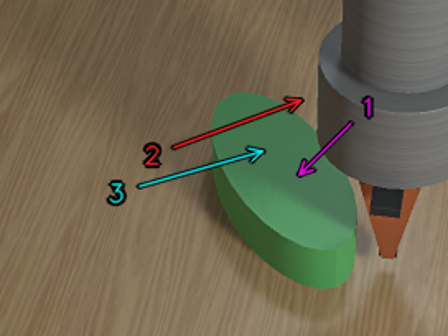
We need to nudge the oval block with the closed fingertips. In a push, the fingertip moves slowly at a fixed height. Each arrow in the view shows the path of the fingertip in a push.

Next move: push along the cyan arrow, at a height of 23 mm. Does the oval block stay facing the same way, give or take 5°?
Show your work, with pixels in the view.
The push goes from [139, 186] to [262, 151].
In the view, it goes mostly right.
The center of mass is at [282, 187]. Projected to the push's height, it's at [282, 176].
The push's line passes above the center of mass.
Pushing right, above the center of mass, turns it clockwise.
Answer: No
